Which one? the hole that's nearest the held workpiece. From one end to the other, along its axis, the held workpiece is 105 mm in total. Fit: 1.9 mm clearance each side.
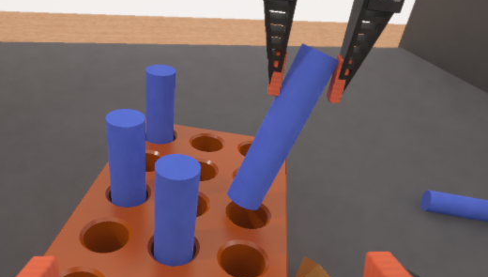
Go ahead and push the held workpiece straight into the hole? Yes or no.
No. Swing the held workpiece's back end 16 deg left and 15 deg towards the camera, pivoting on its lower end. Shift the held workpiece 5.2 mm right and 2.3 mm towards the camera. Then push it straight in.
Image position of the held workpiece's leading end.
(243, 199)
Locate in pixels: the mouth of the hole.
(248, 213)
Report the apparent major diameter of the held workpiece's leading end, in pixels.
35 px
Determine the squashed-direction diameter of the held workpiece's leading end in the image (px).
13 px
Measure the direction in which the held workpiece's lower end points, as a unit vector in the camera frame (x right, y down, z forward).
[-0.40, 0.84, 0.36]
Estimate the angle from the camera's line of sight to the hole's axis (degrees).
50 deg
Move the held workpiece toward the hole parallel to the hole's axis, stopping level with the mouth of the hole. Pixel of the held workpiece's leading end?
(241, 209)
